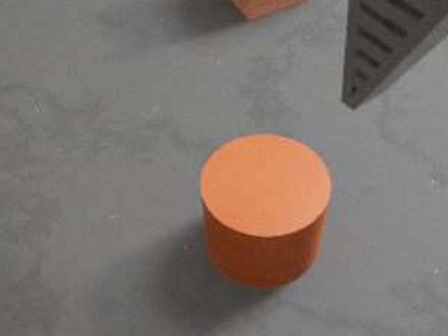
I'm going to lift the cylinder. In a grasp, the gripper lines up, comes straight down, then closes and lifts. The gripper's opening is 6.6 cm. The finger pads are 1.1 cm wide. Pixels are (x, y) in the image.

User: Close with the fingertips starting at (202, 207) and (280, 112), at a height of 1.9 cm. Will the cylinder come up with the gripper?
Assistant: No
